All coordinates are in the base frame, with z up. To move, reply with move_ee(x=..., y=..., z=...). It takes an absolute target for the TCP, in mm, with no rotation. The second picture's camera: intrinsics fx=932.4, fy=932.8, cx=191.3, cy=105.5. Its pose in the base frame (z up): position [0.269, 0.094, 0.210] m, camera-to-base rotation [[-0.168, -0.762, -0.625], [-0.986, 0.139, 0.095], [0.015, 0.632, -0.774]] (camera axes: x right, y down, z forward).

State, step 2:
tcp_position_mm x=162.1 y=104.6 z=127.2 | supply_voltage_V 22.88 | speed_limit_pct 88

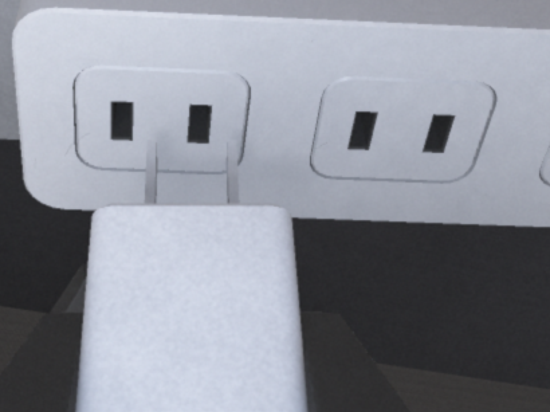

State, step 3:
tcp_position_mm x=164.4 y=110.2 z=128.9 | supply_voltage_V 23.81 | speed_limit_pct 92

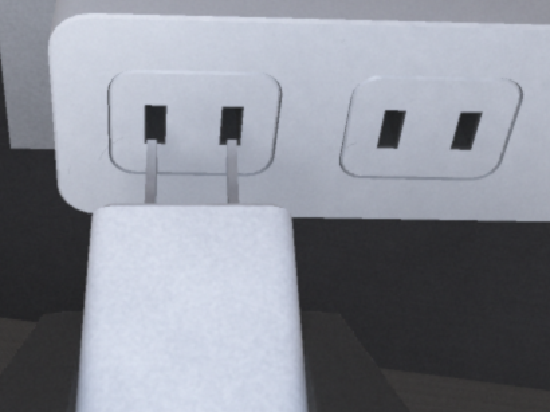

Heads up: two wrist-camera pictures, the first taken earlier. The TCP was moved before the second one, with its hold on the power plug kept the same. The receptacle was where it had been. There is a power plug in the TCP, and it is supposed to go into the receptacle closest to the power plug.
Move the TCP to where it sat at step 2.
move_ee(x=162.1, y=104.6, z=127.2)
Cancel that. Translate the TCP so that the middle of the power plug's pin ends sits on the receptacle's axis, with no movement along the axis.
move_ee(x=164.0, y=109.9, z=128.9)
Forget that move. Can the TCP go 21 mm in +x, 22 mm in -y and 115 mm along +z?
move_ee(x=185.4, y=88.2, z=243.9)
